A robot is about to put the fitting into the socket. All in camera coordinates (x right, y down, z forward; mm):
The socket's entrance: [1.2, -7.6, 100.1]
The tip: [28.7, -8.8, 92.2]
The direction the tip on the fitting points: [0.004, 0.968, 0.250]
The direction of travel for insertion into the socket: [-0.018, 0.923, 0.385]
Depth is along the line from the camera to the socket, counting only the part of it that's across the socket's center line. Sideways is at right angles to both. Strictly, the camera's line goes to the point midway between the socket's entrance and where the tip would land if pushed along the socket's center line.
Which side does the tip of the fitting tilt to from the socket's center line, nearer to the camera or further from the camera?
nearer
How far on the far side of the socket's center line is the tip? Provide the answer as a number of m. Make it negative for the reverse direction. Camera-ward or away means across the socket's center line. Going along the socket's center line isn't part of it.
-0.0022
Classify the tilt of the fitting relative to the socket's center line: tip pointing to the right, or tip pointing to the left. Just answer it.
right
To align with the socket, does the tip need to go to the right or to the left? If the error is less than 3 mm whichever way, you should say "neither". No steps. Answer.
left
